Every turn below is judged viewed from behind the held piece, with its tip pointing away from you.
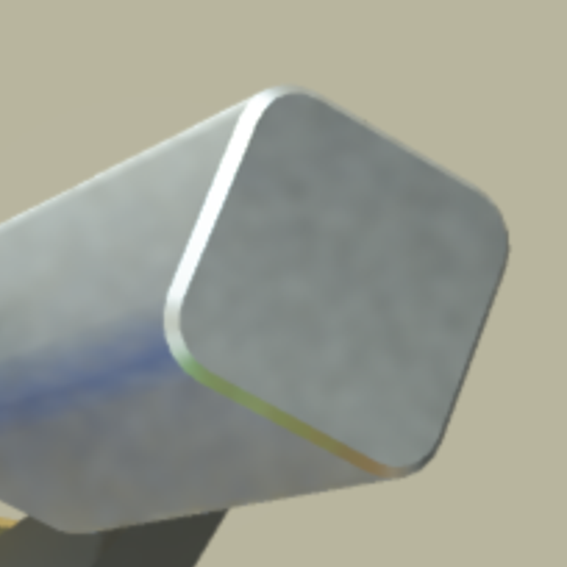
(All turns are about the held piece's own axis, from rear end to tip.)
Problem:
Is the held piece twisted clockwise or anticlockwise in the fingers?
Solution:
Anticlockwise
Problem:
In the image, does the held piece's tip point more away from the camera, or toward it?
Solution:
Toward
